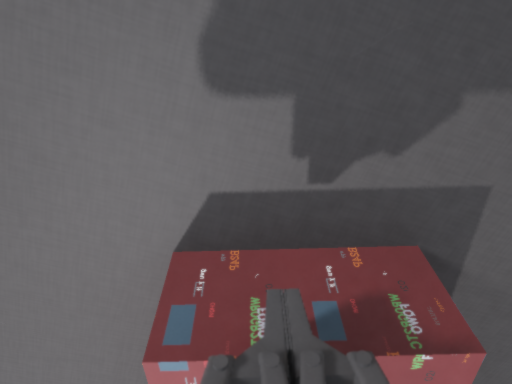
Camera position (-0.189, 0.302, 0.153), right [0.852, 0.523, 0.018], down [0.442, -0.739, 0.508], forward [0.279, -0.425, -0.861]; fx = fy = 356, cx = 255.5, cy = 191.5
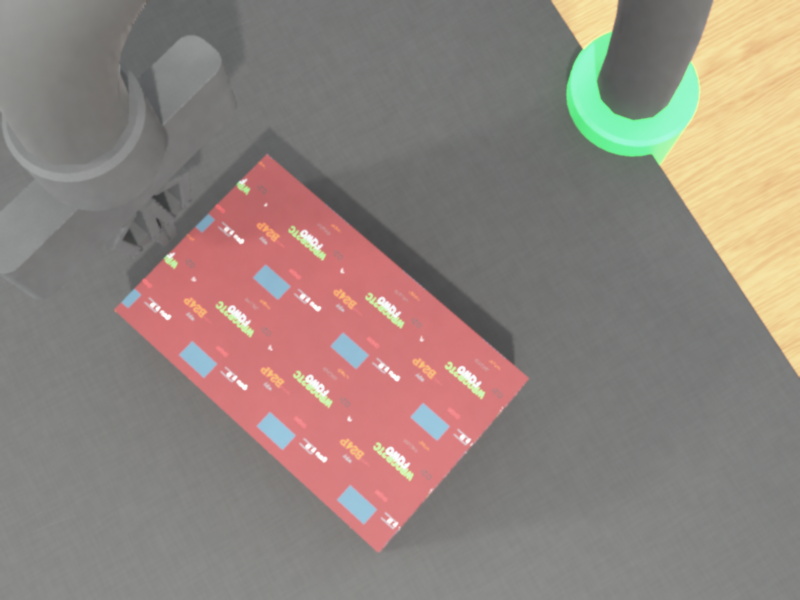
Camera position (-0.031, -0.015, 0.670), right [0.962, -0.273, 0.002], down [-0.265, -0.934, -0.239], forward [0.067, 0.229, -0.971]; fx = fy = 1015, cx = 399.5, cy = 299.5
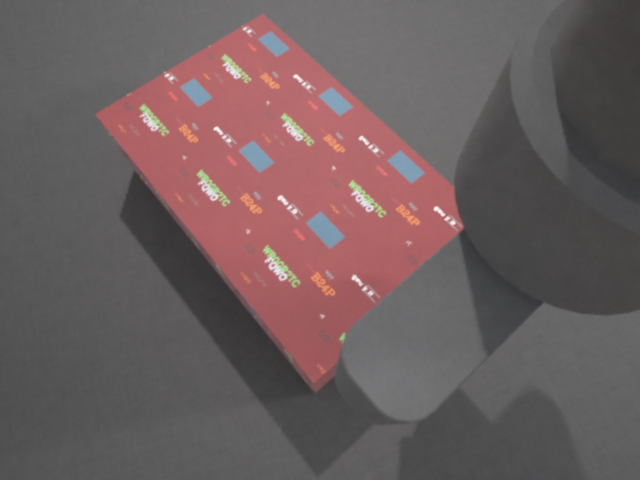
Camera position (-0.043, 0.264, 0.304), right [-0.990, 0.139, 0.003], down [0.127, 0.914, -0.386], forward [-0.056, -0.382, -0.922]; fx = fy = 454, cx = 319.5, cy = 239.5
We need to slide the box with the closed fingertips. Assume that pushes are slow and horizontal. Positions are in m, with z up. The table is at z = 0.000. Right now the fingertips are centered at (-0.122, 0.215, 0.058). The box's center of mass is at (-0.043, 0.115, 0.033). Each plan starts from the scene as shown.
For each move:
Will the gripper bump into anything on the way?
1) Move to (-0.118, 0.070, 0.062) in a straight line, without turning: Yes
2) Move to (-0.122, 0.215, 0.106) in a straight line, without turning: No
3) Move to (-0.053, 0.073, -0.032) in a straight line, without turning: Yes
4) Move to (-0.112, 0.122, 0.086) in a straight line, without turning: Yes
